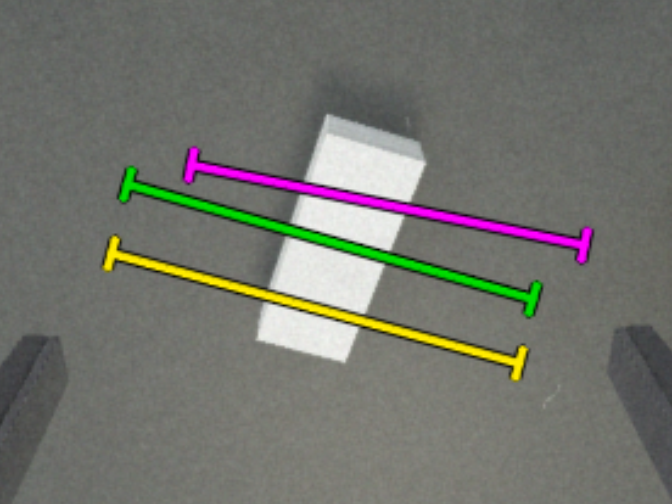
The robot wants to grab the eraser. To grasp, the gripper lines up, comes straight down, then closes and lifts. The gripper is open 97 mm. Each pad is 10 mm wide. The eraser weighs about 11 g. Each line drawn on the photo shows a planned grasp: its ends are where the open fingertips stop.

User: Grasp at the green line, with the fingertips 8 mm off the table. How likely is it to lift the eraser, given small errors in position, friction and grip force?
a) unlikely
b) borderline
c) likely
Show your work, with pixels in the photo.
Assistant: Open fingertips: (127, 184) and (532, 299)
Way in: clear.
The fingers overlap it by 4 mm from their tips.
Width at the pads: 21 mm
Once gripped, the pads press on it head-on.
Weight: about 11 g
Center of mass: (336, 243), 1 mm horizontally from the middle of where it's gripped
The pads can hold that.
Answer: c
